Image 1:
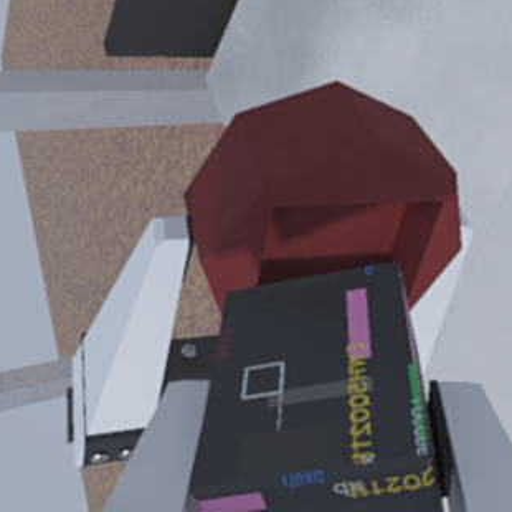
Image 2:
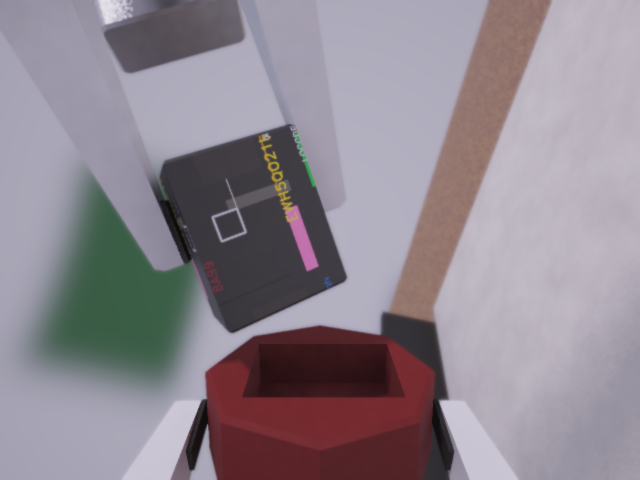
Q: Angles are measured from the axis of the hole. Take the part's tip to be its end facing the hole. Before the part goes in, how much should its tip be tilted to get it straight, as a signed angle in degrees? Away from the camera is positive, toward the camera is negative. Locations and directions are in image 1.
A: -13°

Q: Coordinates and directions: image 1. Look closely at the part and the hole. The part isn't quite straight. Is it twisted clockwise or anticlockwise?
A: anticlockwise

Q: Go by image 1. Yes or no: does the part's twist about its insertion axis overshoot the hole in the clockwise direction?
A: No

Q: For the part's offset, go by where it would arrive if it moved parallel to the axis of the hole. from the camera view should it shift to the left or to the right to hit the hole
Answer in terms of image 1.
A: to the right

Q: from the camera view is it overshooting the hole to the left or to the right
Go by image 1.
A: to the left

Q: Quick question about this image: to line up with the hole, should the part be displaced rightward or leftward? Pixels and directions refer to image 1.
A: It should be displaced rightward.

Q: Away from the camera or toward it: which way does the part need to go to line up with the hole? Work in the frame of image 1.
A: away

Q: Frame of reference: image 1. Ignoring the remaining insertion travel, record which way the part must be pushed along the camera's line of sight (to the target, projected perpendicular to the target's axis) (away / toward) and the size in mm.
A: Away, 7.9 mm

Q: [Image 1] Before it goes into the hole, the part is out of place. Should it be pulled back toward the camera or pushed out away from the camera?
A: Pushed out

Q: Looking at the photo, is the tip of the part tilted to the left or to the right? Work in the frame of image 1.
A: To the right.

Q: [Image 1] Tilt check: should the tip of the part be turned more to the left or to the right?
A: left

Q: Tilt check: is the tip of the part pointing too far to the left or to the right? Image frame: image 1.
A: right

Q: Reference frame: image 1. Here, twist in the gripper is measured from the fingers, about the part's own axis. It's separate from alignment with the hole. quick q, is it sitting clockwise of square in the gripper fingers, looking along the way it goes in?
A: no

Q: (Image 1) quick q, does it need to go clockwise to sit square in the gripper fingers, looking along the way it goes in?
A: yes

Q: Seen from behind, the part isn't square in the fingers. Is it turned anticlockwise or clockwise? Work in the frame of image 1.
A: anticlockwise
